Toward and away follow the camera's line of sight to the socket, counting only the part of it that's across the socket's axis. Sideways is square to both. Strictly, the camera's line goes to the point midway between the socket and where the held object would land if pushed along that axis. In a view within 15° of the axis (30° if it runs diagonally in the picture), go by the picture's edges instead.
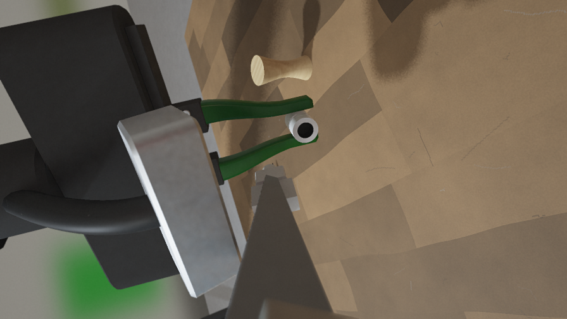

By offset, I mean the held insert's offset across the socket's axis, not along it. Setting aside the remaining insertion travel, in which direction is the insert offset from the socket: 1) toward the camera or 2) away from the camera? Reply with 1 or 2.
2
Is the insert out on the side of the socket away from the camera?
Yes
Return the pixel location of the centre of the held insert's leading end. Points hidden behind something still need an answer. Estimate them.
[270, 170]
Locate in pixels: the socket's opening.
[305, 130]
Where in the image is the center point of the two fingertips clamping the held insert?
[267, 191]
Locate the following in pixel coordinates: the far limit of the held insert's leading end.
[273, 176]
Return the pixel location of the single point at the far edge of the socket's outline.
[309, 137]
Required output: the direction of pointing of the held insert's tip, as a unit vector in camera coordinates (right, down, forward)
[-0.11, -0.36, 0.93]
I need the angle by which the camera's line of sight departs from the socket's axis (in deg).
23
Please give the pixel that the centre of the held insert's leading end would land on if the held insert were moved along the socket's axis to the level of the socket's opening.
[269, 168]
